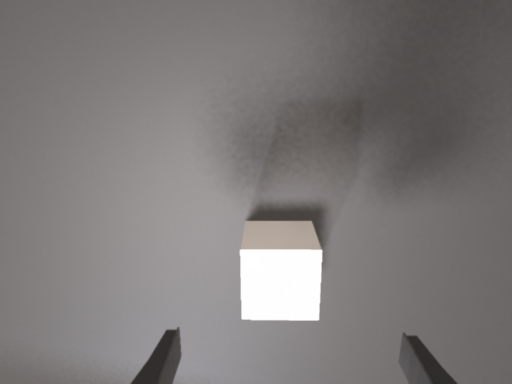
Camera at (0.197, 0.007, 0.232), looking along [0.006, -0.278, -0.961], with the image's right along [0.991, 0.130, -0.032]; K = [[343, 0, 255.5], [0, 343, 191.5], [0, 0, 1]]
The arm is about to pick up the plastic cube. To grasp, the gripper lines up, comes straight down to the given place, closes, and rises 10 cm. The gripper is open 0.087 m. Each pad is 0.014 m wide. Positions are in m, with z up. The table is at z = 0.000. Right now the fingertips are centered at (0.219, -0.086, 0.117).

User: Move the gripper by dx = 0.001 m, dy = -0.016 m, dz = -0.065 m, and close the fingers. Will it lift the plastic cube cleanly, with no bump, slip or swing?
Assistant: No.
